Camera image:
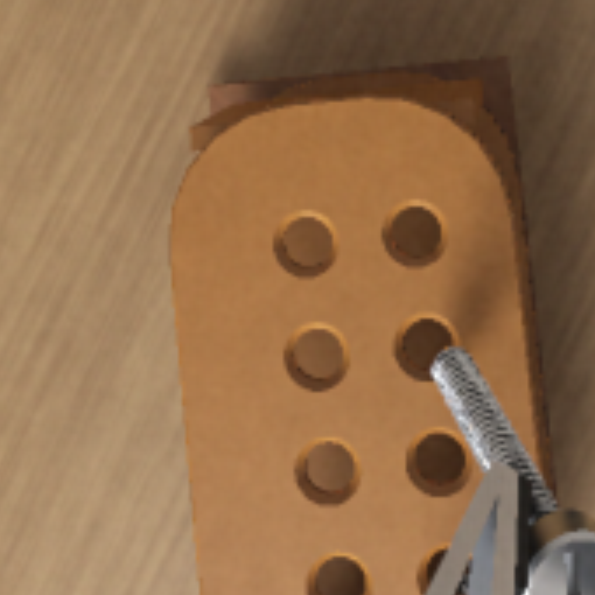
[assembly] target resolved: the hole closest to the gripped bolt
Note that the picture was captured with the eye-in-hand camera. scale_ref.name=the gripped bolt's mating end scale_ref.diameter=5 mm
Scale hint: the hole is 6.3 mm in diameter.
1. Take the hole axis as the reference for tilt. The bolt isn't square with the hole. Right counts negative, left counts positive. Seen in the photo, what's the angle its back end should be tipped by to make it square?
23°
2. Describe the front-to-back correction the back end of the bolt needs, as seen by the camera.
Leaning toward the camera
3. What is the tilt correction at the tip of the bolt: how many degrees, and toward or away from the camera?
6° away from the camera
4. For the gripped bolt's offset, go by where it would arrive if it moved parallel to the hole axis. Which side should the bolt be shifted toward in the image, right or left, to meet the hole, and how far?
Left, 3.3 mm
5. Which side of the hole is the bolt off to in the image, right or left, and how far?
Right, 3.3 mm
